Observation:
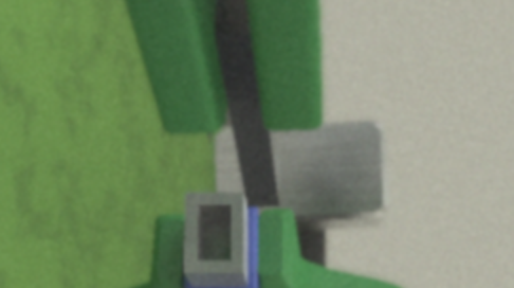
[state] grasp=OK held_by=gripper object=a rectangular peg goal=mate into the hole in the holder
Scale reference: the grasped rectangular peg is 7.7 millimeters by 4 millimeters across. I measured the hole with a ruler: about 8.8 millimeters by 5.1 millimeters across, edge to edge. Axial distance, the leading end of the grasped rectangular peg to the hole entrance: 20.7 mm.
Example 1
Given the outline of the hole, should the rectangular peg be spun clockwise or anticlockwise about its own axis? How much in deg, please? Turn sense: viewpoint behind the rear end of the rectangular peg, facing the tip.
0°
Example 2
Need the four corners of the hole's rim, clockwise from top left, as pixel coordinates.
(197, 204), (231, 204), (231, 260), (196, 260)
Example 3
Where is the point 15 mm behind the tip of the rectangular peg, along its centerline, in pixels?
(250, 95)
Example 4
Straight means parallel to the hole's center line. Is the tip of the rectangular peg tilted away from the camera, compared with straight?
No
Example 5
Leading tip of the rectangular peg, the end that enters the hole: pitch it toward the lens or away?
Away
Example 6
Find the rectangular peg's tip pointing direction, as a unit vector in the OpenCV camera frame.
[0.02, 0.48, 0.87]
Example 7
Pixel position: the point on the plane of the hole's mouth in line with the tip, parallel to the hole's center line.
(268, 228)
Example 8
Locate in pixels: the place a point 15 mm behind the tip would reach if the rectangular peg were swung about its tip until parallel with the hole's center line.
(258, 135)
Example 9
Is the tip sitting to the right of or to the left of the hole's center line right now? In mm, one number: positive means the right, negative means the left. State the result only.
8.2
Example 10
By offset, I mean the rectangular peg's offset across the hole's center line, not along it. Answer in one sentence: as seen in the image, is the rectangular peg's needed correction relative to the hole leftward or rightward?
Its needed correction is leftward.
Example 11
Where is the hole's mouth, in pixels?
(214, 232)
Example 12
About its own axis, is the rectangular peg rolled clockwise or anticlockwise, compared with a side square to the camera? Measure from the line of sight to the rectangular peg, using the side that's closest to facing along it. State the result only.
Clockwise
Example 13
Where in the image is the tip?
(264, 182)
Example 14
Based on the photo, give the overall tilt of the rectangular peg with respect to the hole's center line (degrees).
20
